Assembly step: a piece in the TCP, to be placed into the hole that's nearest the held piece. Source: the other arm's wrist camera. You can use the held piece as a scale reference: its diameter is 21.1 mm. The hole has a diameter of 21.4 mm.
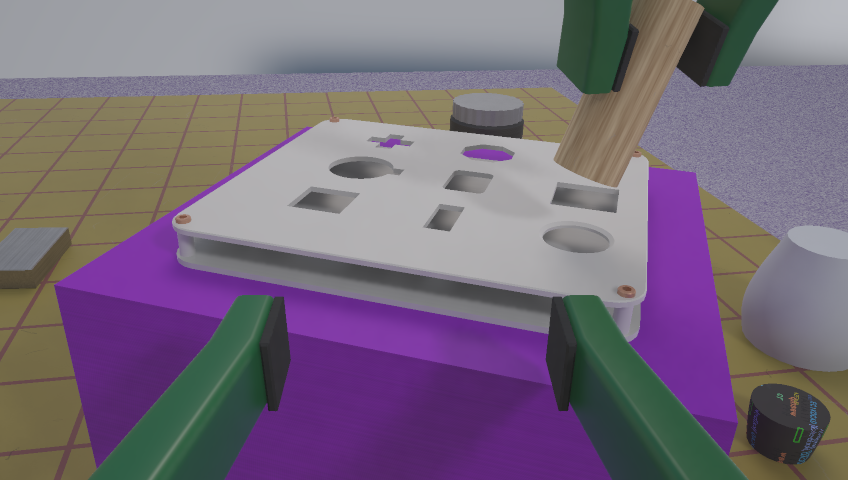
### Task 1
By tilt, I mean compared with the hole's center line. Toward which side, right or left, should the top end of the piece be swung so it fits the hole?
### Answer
left
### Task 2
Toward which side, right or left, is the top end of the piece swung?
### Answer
right
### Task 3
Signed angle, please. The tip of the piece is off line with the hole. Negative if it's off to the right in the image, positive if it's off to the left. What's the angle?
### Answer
17.0°
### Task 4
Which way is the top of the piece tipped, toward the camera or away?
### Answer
away
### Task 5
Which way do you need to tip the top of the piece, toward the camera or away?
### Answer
toward
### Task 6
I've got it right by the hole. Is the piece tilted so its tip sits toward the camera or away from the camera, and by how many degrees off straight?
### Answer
Tip toward the camera, 11.6°
